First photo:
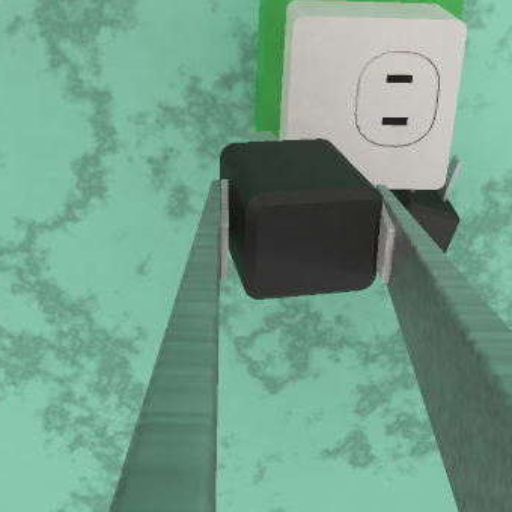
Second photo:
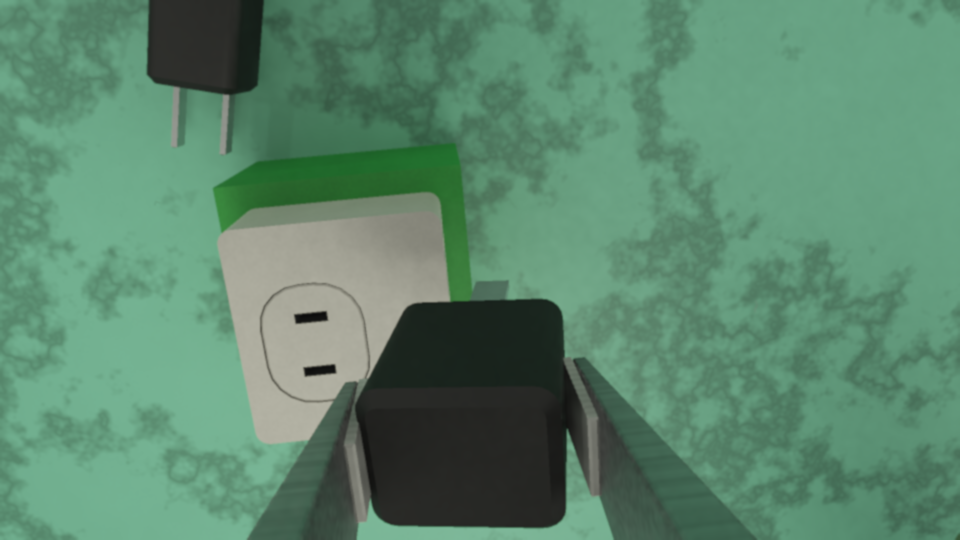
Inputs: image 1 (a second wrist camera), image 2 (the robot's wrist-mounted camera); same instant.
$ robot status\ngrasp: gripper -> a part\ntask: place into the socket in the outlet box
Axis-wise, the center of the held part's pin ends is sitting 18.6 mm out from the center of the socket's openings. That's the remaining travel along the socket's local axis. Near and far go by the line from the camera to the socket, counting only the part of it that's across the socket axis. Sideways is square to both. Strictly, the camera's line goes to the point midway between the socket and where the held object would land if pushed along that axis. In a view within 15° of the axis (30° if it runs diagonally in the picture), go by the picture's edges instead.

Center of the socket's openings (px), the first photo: [397, 100]
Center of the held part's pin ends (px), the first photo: [258, 157]
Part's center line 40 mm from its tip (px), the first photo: [304, 228]
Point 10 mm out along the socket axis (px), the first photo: [406, 113]
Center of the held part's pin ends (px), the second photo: [495, 313]
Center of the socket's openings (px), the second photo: [315, 344]
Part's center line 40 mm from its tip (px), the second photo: [467, 434]
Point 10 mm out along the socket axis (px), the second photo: [307, 363]
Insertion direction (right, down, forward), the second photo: [-0.06, -0.29, 0.95]
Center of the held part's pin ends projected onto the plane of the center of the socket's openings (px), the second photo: [488, 284]
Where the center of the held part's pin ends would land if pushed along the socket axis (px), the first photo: [255, 129]

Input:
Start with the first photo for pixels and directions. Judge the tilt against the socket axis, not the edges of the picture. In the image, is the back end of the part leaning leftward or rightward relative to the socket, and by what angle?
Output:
Rightward, 11°

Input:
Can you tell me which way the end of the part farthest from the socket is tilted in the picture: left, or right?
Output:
Right

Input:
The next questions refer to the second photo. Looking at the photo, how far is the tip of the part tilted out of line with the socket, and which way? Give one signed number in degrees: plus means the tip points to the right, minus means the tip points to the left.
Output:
10°

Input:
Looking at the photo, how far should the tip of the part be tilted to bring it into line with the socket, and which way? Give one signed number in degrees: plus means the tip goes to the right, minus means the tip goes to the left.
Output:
-10°

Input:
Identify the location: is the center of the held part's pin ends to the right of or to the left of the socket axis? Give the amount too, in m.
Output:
Right, 0.036 m
